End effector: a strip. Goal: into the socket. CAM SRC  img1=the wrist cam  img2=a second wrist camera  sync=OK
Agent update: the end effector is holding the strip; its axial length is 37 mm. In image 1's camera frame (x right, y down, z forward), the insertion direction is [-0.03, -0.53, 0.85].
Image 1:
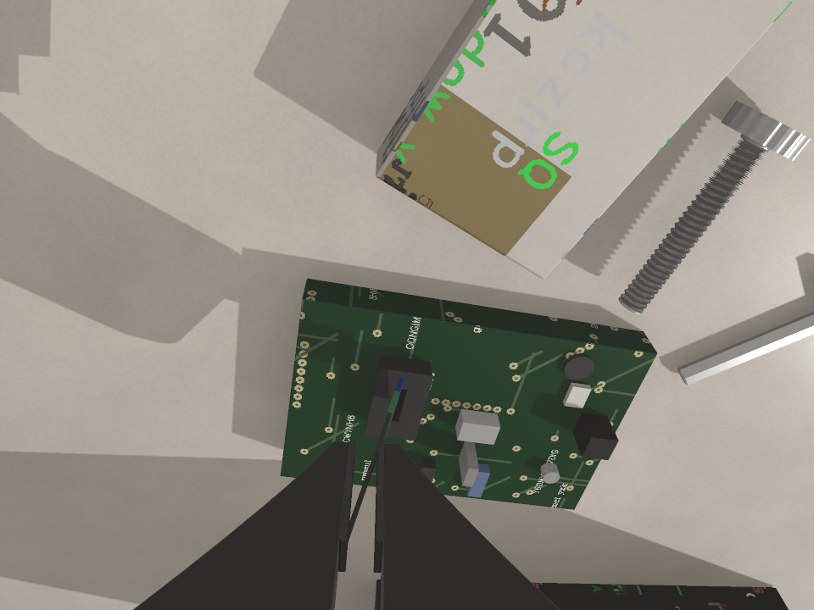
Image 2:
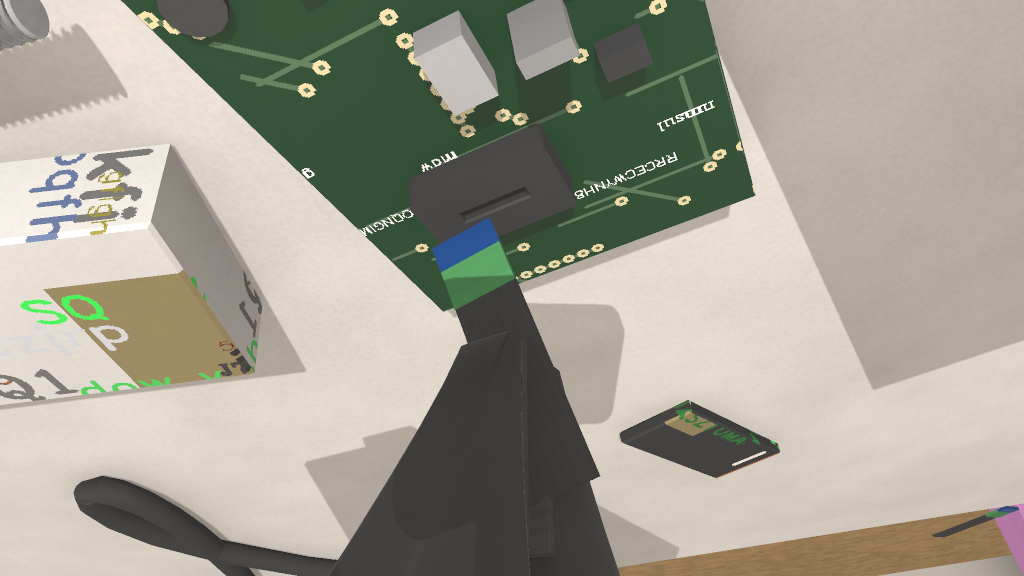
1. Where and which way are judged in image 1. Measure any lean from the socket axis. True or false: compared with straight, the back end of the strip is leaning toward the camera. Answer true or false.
false
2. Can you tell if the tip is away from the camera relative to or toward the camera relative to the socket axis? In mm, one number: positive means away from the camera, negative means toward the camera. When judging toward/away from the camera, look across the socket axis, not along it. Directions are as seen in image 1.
-5.9
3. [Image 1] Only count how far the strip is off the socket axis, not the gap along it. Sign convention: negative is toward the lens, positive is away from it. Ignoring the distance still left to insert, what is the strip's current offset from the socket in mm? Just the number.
-5.9
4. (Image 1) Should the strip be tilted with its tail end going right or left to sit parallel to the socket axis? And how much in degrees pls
right, 15.3°
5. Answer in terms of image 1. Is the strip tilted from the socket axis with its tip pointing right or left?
right
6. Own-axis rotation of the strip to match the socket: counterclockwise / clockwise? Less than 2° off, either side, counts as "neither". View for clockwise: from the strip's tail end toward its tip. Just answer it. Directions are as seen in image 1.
neither
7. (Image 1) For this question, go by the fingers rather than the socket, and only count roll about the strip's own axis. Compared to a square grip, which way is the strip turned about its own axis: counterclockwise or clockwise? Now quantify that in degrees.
clockwise, 7.2°
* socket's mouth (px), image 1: (398, 406)
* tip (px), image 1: (398, 391)
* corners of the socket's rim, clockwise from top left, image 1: (398, 389), (405, 390), (397, 422), (390, 421)
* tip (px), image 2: (461, 234)
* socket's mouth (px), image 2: (494, 205)
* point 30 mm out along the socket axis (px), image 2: (521, 403)
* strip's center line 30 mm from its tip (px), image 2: (541, 435)
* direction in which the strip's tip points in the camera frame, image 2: [-0.35, -0.83, 0.43]
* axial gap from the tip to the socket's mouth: 1.7 mm
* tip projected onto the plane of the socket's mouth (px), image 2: (460, 225)
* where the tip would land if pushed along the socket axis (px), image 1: (397, 386)
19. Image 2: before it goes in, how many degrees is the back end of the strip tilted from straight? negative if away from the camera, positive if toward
-9.4°
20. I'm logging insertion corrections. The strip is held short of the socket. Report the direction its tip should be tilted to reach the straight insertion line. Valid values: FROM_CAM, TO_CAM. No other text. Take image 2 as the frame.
FROM_CAM
